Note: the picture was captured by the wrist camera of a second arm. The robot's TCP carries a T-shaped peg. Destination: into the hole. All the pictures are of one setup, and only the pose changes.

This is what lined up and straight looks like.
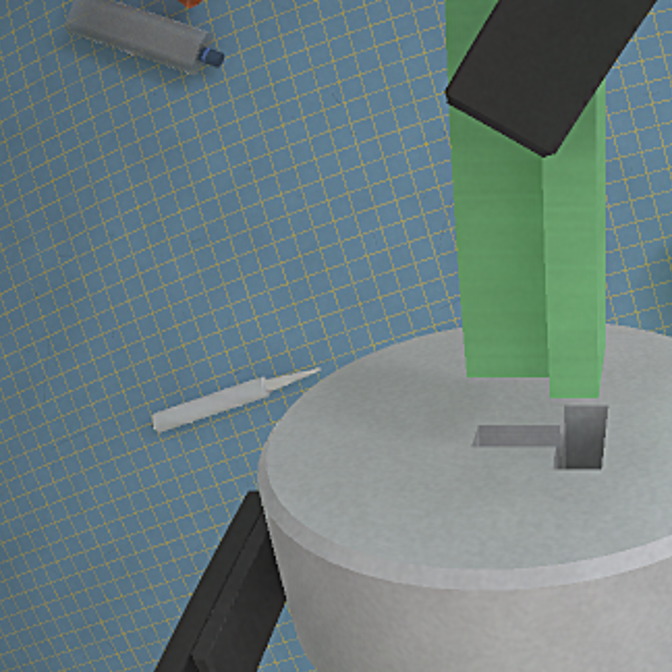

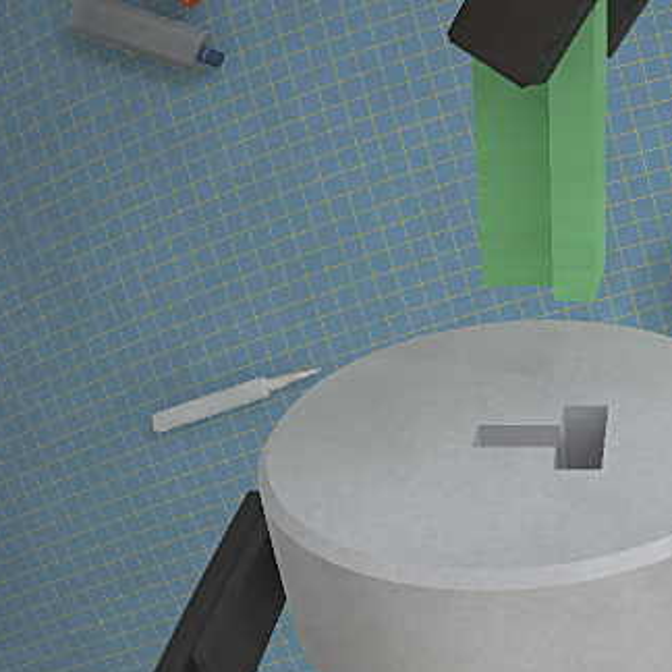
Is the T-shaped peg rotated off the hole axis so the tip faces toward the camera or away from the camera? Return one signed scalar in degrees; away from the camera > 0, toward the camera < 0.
0

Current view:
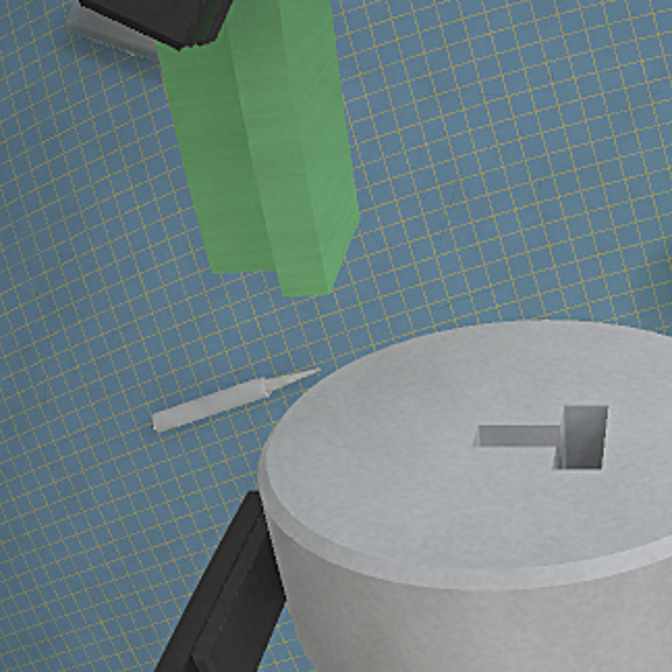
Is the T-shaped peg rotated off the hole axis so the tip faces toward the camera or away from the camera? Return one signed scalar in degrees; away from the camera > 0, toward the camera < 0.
+14

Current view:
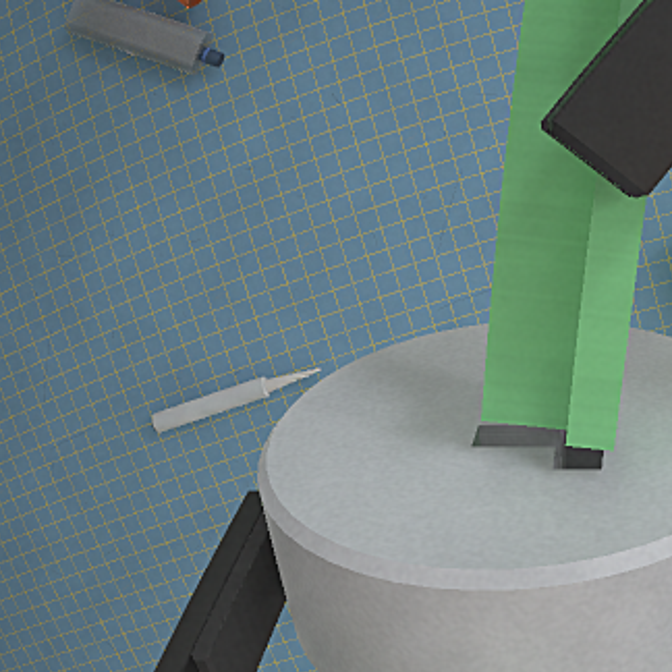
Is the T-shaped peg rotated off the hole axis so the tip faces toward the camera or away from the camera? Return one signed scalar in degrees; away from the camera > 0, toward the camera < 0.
-9

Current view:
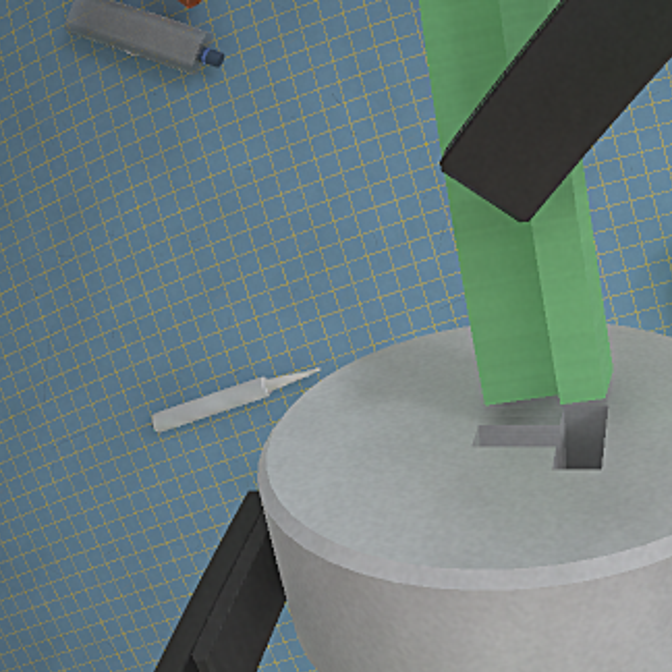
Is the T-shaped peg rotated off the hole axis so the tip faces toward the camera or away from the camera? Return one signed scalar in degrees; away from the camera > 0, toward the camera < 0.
-14

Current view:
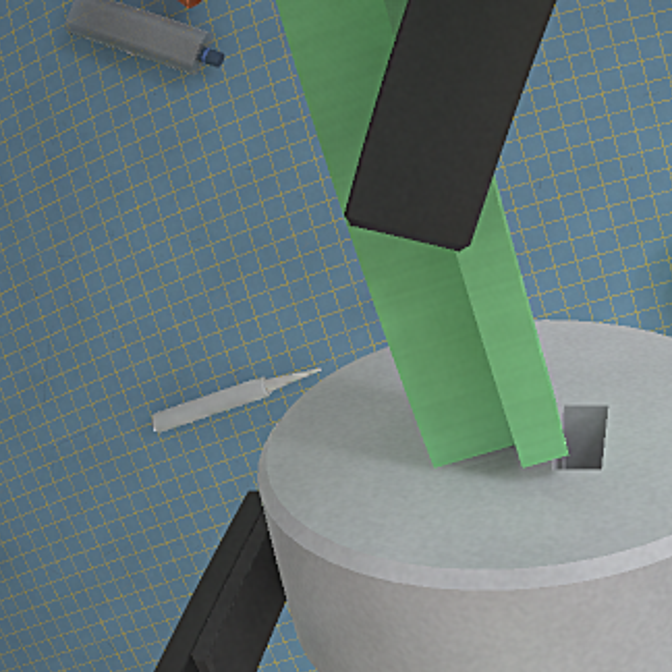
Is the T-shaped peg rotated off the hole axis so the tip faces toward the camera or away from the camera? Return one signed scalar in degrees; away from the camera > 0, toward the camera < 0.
+2

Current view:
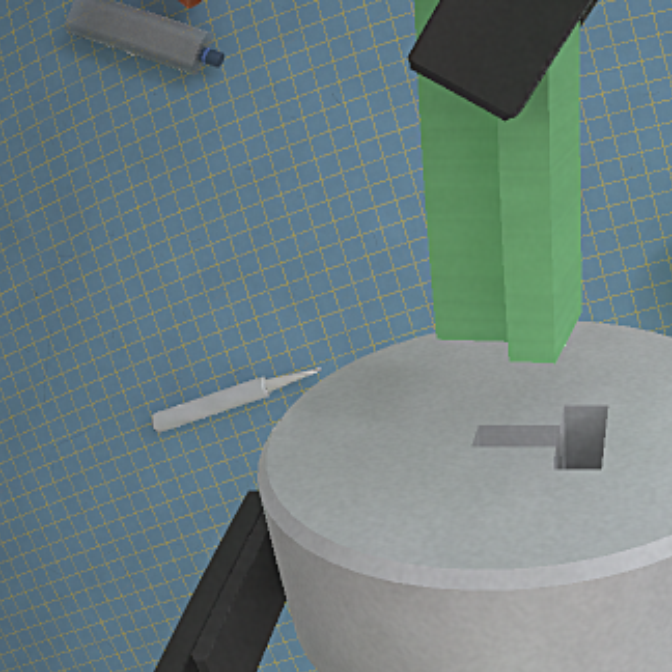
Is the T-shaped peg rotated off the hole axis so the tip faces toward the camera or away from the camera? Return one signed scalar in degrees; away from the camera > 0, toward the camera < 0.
0
